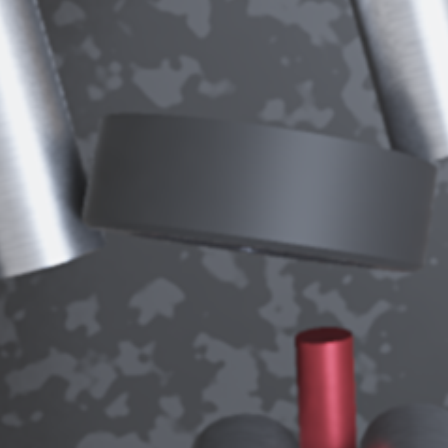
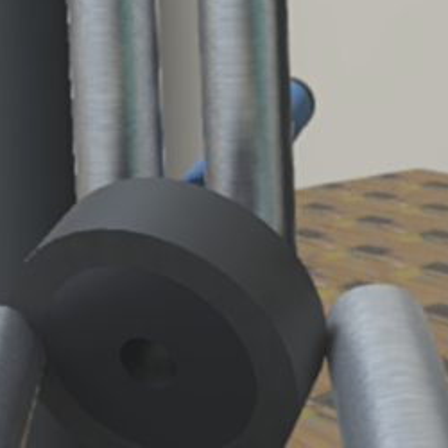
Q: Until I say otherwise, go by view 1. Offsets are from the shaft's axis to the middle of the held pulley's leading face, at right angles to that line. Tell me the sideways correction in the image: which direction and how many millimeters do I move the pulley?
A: Right, 7 mm
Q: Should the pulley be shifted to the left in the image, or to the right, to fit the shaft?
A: It should be shifted to the right.
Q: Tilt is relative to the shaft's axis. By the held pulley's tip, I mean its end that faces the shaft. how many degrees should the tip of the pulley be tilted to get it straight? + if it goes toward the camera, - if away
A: -15°
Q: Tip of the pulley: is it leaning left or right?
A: Left.
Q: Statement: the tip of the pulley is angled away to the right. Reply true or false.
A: false
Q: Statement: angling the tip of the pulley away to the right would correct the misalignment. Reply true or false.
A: true
